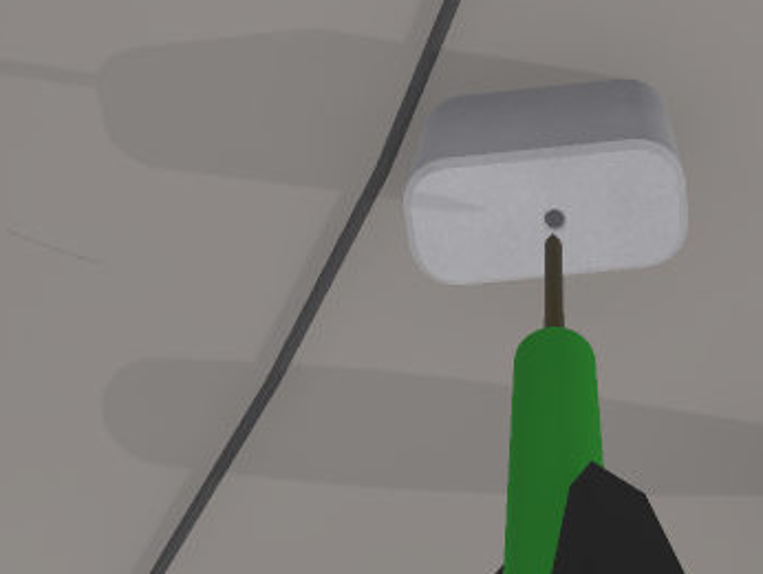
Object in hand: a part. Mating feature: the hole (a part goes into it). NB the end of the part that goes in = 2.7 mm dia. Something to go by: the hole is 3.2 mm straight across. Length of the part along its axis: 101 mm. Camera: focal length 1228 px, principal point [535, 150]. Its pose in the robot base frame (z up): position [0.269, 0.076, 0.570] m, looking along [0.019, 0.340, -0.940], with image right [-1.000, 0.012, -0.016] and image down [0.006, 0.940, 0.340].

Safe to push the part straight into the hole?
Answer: Yes. It's lined up and straight, so slide it straight in.
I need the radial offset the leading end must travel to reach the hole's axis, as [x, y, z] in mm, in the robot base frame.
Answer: [-0.2, 0.2, 0.0]
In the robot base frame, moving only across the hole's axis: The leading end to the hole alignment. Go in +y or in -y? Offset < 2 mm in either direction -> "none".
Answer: none
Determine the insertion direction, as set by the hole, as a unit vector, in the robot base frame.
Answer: [0.00, 0.00, -1.00]
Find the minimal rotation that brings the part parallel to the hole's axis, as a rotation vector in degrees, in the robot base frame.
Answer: [0, 0, 0]
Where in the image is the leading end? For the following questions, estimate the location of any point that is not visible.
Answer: [553, 234]
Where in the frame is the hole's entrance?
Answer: [554, 220]
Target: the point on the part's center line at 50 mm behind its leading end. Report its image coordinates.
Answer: [555, 405]
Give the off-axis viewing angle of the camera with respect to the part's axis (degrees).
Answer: 23 degrees
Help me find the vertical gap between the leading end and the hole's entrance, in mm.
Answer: 6.1 mm
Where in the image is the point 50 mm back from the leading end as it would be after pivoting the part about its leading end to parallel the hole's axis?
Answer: [551, 408]
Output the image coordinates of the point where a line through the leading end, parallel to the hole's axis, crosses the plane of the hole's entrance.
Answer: [553, 219]
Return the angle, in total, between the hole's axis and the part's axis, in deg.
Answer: 1 degree
